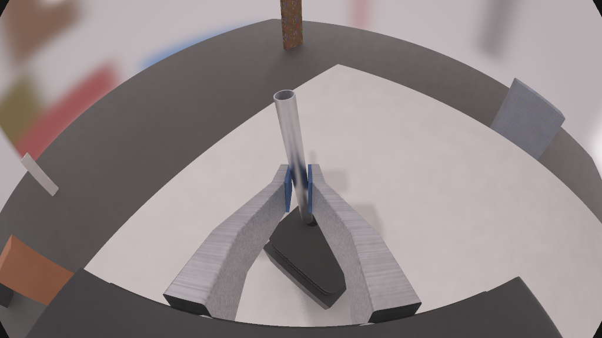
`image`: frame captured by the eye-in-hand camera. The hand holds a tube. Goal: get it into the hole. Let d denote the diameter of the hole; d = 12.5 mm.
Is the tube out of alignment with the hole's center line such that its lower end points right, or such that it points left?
right
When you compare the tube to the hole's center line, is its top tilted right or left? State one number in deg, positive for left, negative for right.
5
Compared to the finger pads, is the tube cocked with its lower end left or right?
right
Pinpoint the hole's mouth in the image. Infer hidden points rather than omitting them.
(312, 220)
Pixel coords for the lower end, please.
(307, 218)
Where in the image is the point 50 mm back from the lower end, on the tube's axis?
(301, 187)
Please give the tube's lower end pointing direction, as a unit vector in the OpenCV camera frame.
[0.11, 0.64, 0.76]
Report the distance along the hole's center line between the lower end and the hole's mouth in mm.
3.6 mm
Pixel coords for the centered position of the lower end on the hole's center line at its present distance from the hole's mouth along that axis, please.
(312, 218)
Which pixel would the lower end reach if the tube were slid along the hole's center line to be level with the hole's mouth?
(307, 220)
